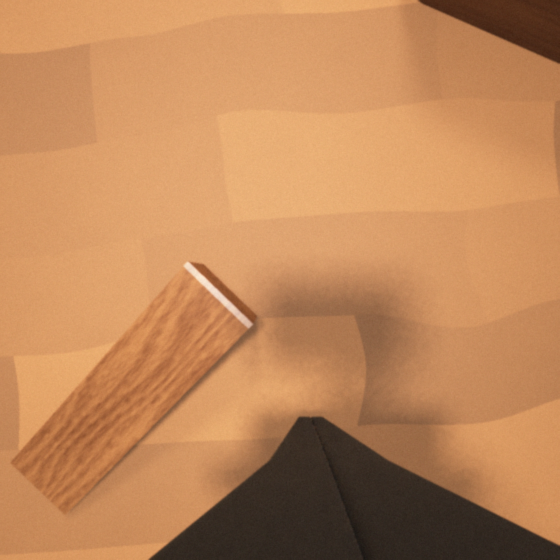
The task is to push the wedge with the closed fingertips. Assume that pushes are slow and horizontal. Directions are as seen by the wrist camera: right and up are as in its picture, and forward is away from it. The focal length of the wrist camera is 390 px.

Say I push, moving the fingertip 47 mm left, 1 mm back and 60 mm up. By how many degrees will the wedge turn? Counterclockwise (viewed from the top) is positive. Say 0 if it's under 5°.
41

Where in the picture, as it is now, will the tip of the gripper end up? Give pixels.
(174, 259)

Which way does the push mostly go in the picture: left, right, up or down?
up

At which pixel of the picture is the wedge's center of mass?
(153, 367)
